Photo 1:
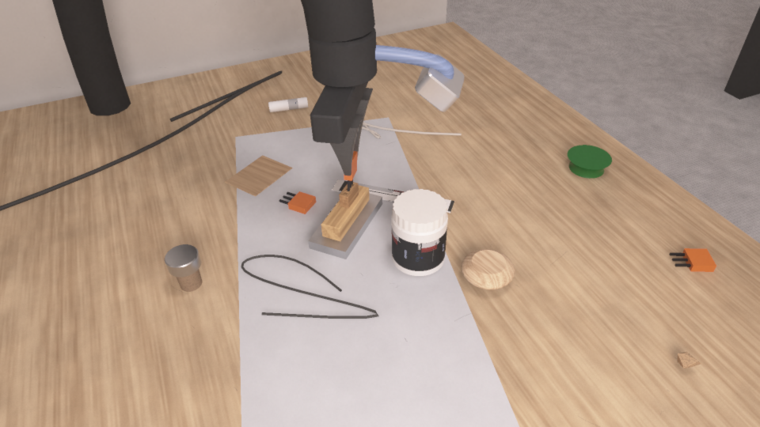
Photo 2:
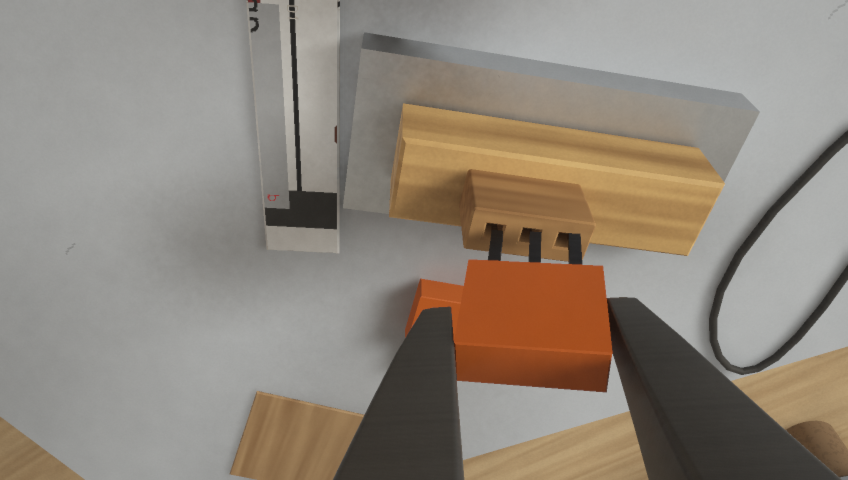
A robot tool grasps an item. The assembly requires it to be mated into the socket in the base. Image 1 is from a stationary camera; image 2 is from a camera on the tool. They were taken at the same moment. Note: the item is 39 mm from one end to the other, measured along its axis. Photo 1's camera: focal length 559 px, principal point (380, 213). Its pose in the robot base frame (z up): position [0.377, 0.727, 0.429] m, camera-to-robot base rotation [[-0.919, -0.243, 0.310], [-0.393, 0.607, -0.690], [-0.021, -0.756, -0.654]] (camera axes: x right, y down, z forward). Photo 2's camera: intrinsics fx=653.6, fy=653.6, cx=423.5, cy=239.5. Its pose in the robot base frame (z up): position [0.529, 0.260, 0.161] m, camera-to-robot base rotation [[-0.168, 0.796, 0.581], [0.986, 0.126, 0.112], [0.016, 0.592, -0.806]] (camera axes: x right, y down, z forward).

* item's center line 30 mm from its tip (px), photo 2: (531, 332)
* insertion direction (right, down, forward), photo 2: [-0.02, -0.59, 0.81]
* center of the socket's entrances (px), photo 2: (529, 237)
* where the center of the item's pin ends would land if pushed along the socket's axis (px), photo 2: (533, 228)

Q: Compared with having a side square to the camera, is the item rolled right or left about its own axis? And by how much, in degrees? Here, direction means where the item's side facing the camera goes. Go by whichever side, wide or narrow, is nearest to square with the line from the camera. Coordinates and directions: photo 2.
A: 0°

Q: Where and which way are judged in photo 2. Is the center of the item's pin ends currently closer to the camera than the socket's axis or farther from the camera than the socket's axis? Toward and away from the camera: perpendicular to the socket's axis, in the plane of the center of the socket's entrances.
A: closer

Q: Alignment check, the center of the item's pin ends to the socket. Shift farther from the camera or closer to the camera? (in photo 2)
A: farther

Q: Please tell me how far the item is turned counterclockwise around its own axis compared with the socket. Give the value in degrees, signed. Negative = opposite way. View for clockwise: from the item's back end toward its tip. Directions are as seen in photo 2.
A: 13
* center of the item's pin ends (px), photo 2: (535, 236)
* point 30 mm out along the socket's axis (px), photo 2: (553, 335)

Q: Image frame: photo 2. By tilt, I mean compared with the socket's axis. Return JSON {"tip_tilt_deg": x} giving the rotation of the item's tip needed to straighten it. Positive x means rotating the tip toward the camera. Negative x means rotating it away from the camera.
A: {"tip_tilt_deg": 4}
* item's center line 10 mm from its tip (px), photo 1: (350, 179)

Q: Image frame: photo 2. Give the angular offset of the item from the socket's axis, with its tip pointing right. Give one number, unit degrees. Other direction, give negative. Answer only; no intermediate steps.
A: 9
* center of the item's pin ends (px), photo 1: (350, 187)
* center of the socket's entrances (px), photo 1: (348, 188)
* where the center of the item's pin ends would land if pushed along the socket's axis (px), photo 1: (350, 189)
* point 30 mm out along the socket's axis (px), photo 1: (347, 166)

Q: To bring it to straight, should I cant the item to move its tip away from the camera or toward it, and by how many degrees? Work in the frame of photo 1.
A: Tip away from the camera, 9°

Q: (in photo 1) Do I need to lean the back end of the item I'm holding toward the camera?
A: Yes.
